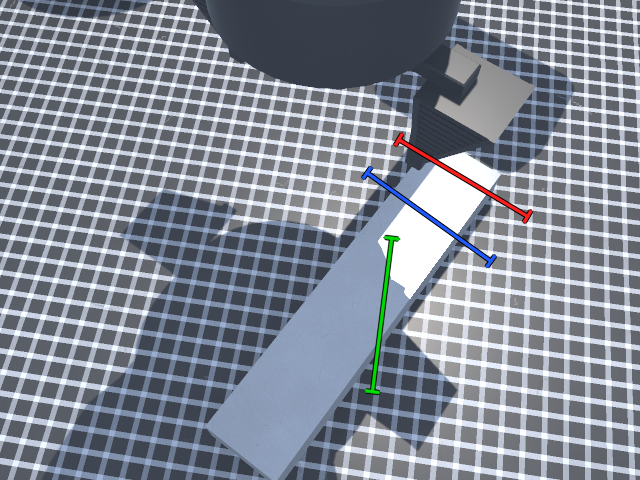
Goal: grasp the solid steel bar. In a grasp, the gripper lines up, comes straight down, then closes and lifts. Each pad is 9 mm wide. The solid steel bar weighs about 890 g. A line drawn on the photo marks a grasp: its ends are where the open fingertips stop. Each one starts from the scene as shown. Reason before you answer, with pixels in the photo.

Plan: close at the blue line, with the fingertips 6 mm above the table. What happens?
Open fingertips: (367, 172) and (490, 261)
Way in: clear.
The fingers overlap it by 14 mm from their tips.
Width at the pads: 34 mm
Once gripped, the pads press on it head-on.
Weight: about 890 g
Center of mass: (363, 298), 52 mm horizontally from the middle of where it's gripped
That's more twist than the pads can resist.
Answer: It swings in the fingers, since they grip too far from its center of mass.

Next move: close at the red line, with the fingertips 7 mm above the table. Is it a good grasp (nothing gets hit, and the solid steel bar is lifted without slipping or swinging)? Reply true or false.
Open fingertips: (398, 139) and (527, 216)
Way in: clear.
The fingers overlap it by 13 mm from their tips.
Width at the pads: 34 mm
Once gripped, the pads press on it head-on.
Weight: about 890 g
Center of mass: (363, 298), 80 mm horizontally from the middle of where it's gripped
That's more twist than the pads can resist.
Answer: false
